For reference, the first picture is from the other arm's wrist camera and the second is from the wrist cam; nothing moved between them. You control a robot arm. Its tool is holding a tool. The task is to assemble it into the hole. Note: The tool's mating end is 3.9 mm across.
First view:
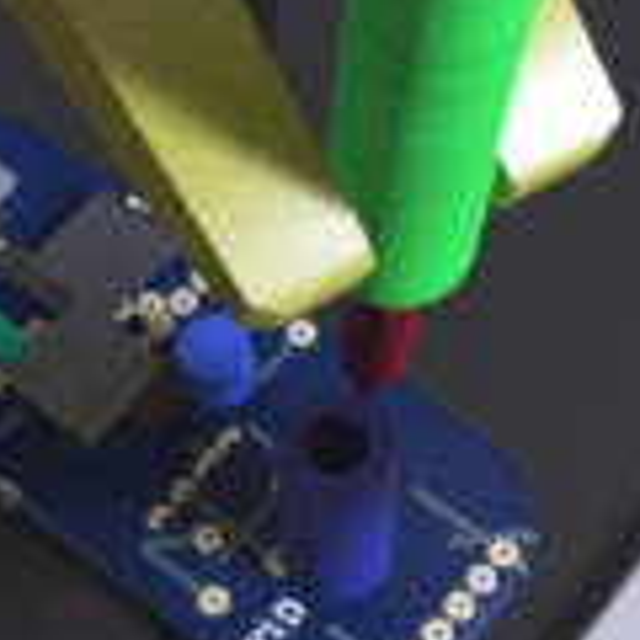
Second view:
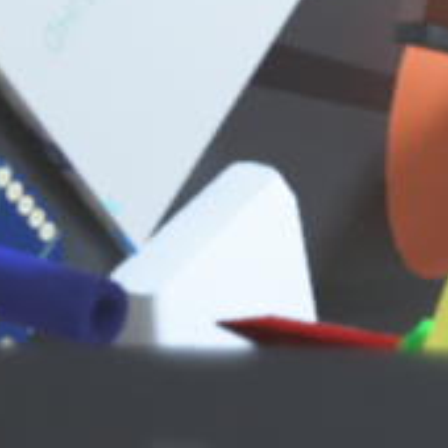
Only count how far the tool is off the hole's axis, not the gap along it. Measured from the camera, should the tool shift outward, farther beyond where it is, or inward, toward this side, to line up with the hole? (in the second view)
Inward

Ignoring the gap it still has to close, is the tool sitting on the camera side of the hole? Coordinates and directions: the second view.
No

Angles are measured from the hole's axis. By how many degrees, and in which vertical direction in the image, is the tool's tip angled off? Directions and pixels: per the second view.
5° down

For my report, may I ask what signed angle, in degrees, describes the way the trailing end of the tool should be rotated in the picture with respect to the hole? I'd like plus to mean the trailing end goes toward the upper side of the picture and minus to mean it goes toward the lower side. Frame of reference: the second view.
-5°

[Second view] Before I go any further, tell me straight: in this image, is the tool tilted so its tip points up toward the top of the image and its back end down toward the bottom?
No

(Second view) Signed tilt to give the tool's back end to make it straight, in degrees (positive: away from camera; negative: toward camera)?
-6°

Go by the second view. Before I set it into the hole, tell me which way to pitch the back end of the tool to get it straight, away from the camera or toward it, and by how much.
Toward the camera by 6°

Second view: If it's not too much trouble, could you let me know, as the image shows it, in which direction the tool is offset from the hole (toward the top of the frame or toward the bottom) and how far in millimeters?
Toward the top of the frame, 2 mm
